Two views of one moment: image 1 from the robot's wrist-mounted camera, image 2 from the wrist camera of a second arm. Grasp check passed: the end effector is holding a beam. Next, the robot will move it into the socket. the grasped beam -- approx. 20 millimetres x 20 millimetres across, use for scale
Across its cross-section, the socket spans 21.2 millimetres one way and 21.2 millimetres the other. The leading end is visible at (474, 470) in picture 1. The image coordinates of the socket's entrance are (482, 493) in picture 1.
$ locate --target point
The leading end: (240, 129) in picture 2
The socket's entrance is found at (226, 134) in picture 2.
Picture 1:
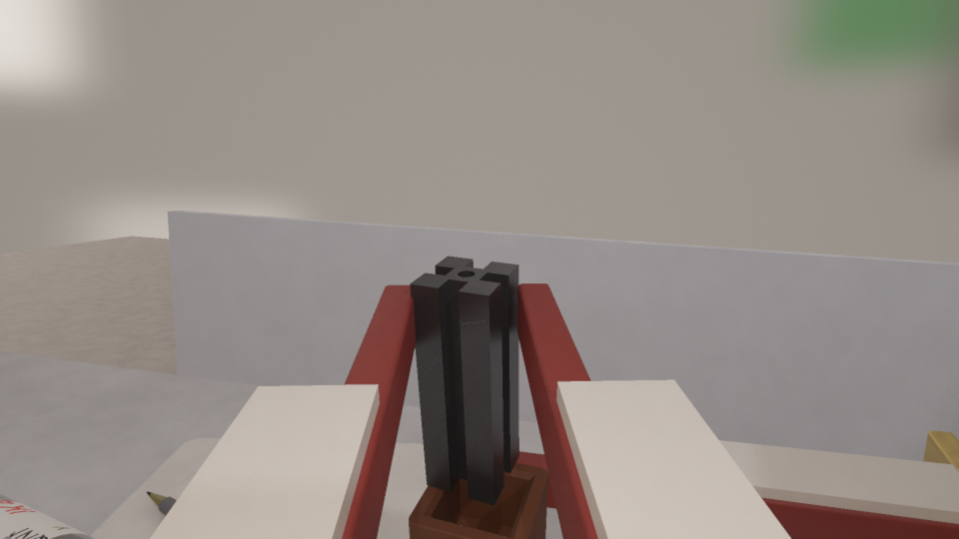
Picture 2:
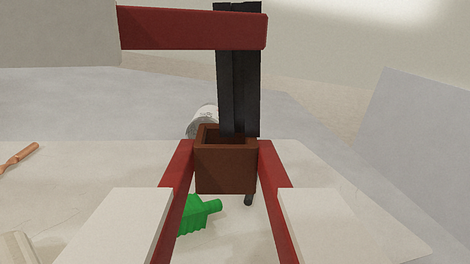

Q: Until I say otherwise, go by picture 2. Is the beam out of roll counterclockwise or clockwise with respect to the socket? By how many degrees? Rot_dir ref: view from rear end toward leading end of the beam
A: Clockwise, 5°
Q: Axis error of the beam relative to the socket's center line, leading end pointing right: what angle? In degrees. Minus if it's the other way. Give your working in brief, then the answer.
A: Leading end at (240, 129)
50 mm back along its center line: (238, 28)
If it were straight, that would be at (243, 28)
The difference has a component of 5.2 px left
At about 2.19 px/mm, that's 5.2 / 2.19 = 2.4 mm
Its rear end leans asin(2.4 / 50) = 3° that way, so its leading end points right
Answer: 3
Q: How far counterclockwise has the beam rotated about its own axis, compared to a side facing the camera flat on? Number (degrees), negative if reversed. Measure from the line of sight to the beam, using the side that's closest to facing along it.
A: -2
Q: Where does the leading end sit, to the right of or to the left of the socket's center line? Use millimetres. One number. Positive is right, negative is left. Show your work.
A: Leading end at (240, 129), socket at (226, 134)
Gap along the axis ≈ 0.6 mm
Pushed straight in, it lands at (240, 130)
Its miss has a component of 13.9 px right
Scale that way ≈ 1.91 px/mm
Offset = 13.9 / 1.91 = 7.3 mm
Answer: 7.3
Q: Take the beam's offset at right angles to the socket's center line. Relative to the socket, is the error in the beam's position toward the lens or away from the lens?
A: Away from the lens
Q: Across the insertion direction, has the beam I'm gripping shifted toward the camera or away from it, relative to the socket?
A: It has shifted away from the camera.
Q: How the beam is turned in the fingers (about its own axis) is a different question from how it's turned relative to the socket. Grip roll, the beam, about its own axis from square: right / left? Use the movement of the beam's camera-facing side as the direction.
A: Left
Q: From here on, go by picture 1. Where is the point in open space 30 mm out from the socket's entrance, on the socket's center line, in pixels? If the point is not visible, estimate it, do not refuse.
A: (481, 397)
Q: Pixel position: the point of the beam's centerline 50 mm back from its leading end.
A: (467, 312)
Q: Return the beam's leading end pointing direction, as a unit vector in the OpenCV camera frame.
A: [0.03, 0.93, 0.37]
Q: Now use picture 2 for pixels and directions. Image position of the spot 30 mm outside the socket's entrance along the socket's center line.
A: (226, 75)
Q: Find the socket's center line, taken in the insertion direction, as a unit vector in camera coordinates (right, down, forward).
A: [-0.02, 0.92, 0.40]
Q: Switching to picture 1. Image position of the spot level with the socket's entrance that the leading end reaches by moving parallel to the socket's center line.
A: (474, 472)
